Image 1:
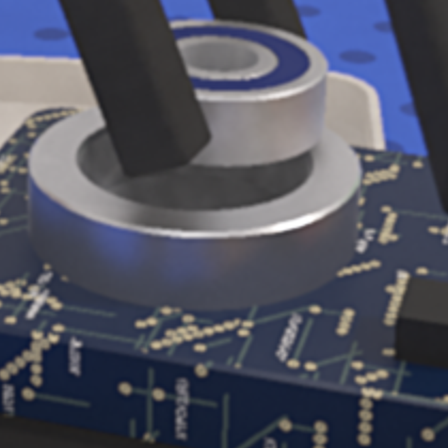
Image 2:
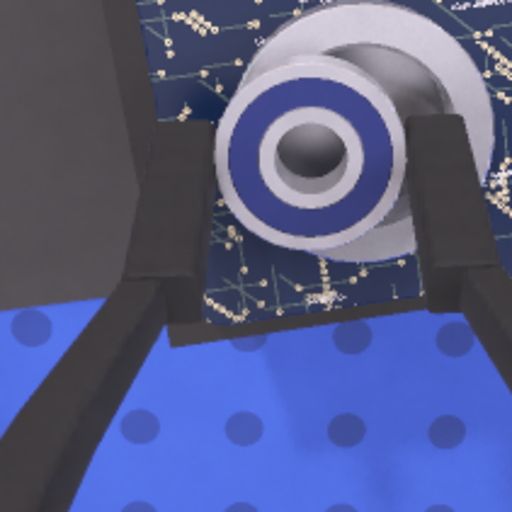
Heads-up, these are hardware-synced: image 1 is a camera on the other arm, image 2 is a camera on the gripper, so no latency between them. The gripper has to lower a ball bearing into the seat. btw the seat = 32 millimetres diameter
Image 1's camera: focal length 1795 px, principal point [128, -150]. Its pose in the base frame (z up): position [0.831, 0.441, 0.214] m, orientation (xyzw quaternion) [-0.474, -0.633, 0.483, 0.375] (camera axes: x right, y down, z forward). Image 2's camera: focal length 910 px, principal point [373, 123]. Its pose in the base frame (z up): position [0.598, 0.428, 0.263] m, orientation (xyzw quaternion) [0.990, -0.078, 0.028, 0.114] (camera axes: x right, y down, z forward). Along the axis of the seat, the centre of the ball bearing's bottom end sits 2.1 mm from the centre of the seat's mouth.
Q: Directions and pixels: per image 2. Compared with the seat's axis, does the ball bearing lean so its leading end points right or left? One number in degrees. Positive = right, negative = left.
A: 1

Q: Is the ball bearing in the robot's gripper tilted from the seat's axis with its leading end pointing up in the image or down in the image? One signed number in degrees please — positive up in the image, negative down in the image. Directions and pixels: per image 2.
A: -1

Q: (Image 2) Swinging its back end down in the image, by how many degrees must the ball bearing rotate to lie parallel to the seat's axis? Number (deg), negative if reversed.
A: 1

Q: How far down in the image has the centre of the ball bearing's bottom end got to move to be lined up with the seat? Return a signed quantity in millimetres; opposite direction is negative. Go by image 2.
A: -0.5
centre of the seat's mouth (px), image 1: [194, 158]
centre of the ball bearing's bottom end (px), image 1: [215, 120]
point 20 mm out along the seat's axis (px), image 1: [198, 24]
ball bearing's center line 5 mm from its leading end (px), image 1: [216, 88]
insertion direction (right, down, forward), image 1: [-0.02, 0.97, 0.25]
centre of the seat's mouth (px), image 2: [363, 137]
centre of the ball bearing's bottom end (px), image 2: [311, 144]
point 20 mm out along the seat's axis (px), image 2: [371, 168]
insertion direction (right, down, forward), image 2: [-0.07, -0.22, 0.97]
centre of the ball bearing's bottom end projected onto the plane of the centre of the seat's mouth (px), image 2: [311, 141]
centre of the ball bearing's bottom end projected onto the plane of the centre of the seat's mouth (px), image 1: [214, 133]

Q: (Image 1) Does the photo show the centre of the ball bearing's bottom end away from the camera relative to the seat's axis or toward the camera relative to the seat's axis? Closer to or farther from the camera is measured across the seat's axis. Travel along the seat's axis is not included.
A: away
